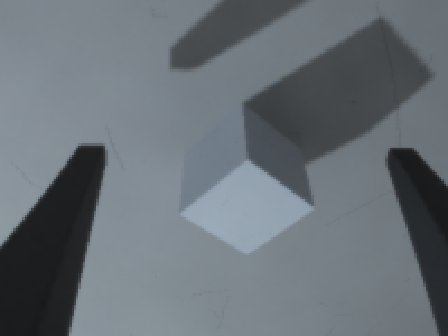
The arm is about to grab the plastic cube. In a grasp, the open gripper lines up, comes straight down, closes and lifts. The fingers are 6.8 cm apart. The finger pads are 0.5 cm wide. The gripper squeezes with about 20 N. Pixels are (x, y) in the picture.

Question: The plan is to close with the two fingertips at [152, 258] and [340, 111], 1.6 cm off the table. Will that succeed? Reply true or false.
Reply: true
